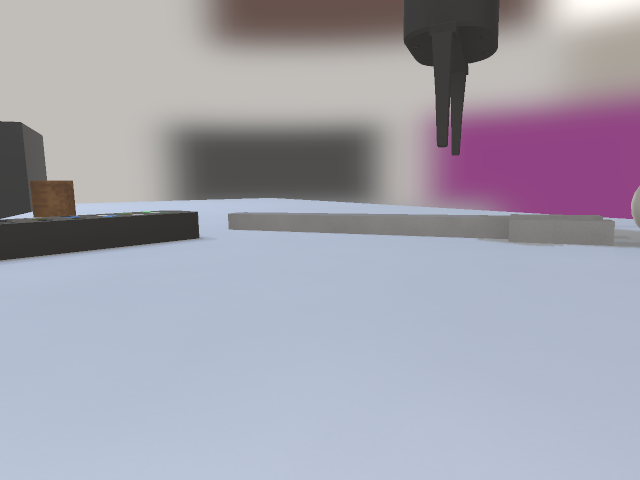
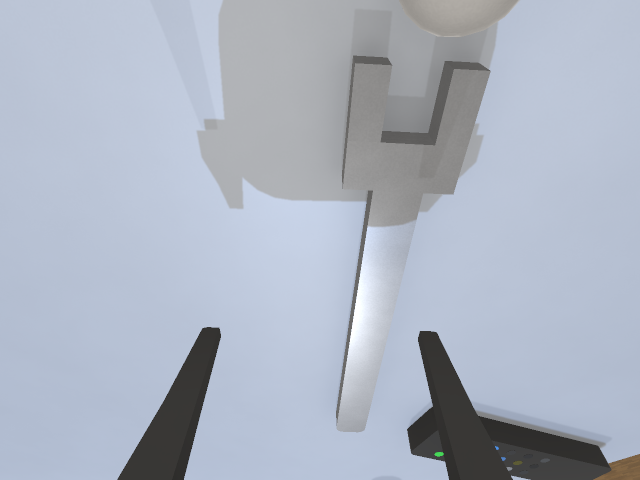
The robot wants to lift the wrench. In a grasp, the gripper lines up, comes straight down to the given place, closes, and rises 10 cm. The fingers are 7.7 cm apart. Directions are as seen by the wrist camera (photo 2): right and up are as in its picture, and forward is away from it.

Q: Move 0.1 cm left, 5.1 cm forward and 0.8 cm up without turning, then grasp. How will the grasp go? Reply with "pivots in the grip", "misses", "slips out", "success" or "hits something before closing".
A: hits something before closing

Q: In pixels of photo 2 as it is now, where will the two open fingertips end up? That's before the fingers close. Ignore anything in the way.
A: [244, 292] and [391, 295]

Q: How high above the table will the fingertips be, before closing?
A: 0.9 cm

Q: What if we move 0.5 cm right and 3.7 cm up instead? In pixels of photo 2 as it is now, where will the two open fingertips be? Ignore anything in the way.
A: [233, 235] and [432, 239]

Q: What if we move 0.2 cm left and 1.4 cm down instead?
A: [214, 366] and [413, 370]

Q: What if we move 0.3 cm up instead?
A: [220, 323] and [418, 326]

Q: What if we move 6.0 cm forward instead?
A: [249, 304] and [390, 307]
